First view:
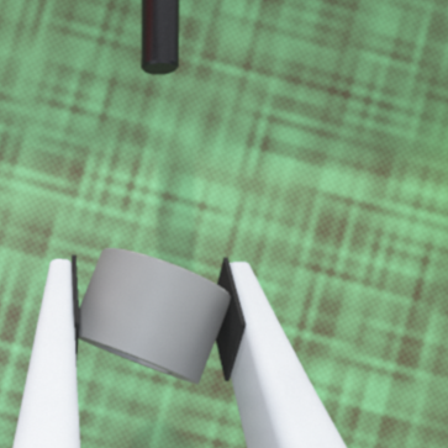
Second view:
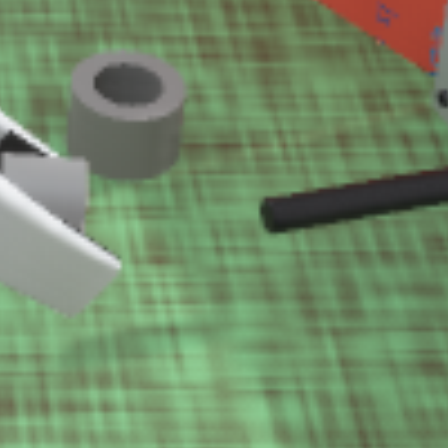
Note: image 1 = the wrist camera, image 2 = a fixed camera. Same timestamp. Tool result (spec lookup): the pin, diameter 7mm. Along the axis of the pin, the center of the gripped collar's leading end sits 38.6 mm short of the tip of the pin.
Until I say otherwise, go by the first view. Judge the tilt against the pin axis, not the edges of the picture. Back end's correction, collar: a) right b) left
a
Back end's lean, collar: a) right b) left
b
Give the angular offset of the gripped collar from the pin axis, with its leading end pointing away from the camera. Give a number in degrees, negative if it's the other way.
5
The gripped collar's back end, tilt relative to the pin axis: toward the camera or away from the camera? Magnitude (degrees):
toward, 5°
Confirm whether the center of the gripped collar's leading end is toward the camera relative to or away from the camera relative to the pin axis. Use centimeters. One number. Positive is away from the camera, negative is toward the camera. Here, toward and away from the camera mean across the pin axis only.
-0.6
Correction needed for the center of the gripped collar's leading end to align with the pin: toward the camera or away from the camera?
away
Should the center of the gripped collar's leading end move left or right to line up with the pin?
left
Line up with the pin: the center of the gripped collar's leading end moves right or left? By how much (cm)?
left, 0.1 cm
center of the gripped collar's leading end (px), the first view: [165, 274]
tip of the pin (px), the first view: [159, 69]
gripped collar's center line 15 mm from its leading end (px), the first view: [134, 354]
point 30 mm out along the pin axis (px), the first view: [158, 230]
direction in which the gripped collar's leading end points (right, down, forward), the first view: [0.37, -0.93, 0.06]
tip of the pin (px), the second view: [266, 216]
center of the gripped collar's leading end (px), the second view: [81, 224]
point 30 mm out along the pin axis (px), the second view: [121, 242]
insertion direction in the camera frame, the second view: [0.96, -0.10, 0.27]
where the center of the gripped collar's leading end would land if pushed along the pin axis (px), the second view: [270, 191]
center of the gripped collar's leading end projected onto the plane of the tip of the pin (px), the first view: [167, 56]
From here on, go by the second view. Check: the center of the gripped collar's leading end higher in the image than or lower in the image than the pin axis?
higher
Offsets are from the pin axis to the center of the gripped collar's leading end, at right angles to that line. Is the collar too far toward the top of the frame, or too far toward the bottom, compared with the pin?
Too far toward the top
